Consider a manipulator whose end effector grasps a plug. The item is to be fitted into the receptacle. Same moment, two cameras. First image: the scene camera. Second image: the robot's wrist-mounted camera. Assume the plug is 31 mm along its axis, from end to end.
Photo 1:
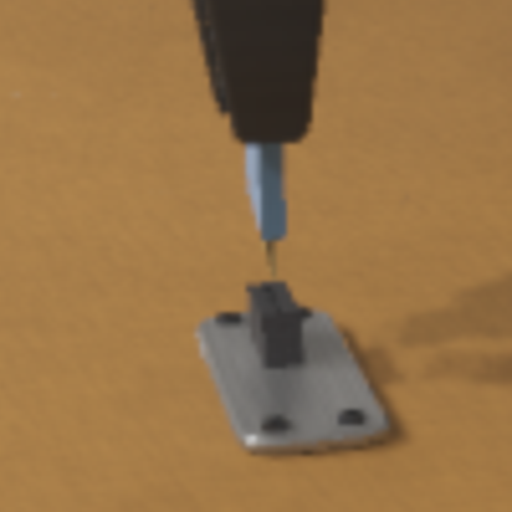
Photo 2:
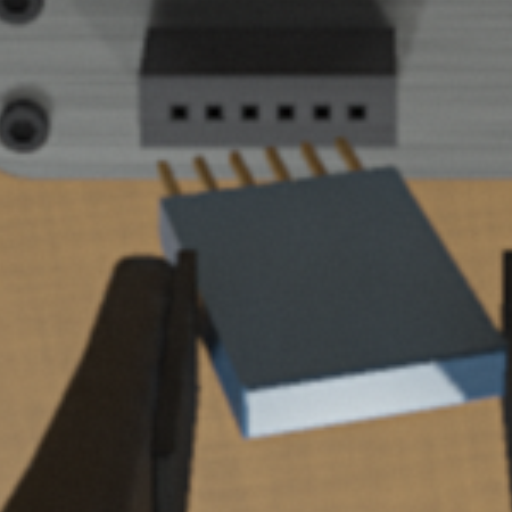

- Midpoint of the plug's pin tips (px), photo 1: [268, 256]
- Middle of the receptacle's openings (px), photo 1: [273, 297]
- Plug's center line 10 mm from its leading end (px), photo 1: [266, 195]
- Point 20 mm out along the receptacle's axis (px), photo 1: [263, 162]
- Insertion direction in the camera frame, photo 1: [0.03, 0.94, 0.35]
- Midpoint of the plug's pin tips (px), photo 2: [251, 153]
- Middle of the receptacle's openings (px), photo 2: [268, 113]
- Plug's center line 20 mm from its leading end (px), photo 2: [328, 300]
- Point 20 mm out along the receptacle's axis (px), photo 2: [258, 255]
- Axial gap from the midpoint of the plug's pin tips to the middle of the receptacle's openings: 5.9 mm
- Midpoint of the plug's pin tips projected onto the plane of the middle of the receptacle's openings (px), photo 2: [254, 114]
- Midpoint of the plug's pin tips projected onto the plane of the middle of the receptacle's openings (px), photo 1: [271, 296]
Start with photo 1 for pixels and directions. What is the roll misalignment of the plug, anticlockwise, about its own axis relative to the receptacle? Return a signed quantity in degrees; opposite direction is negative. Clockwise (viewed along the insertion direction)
0
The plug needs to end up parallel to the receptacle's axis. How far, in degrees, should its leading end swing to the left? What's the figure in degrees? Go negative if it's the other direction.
-1
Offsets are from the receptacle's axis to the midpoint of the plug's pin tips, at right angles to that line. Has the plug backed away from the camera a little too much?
Yes
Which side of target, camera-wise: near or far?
Far.
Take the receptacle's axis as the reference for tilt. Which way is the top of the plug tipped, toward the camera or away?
toward
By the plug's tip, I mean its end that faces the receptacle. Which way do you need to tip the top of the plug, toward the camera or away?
away
